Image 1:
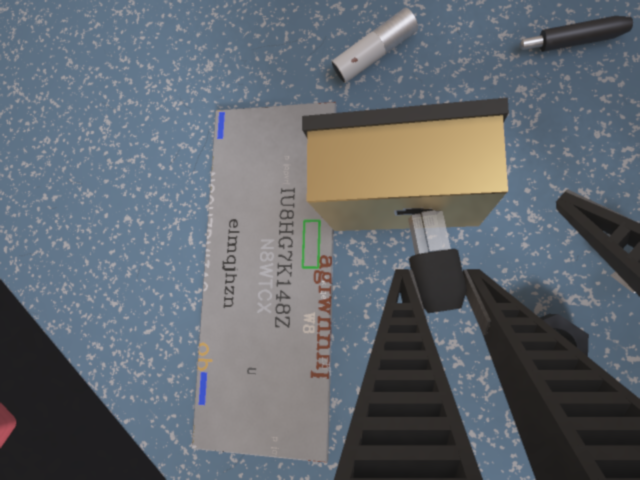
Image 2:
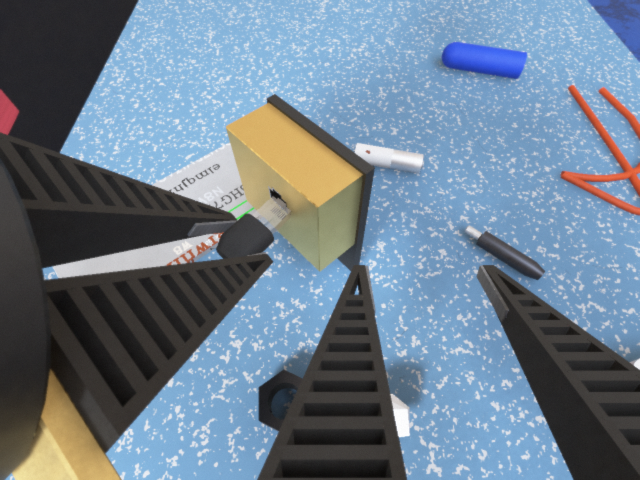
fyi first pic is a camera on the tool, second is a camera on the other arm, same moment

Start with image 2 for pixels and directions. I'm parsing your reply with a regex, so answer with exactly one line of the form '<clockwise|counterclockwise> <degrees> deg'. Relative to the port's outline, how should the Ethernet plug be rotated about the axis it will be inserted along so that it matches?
counterclockwise 12 deg

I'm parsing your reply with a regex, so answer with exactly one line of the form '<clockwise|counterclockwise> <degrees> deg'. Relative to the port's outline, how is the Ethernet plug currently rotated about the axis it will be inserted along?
clockwise 12 deg

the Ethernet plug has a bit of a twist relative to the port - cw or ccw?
cw

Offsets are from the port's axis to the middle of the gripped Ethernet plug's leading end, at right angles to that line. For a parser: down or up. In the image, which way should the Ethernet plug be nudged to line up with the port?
up

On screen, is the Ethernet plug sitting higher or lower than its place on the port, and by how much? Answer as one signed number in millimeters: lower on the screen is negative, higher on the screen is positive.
-3.7 mm

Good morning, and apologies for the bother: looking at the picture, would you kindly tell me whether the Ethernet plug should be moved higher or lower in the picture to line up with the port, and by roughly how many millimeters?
Higher, by 3.7 mm

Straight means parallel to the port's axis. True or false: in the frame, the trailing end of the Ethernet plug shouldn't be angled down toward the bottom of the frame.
True

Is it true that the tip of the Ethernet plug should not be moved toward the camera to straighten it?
No

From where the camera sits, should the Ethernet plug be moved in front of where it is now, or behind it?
behind

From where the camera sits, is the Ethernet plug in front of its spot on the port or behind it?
in front
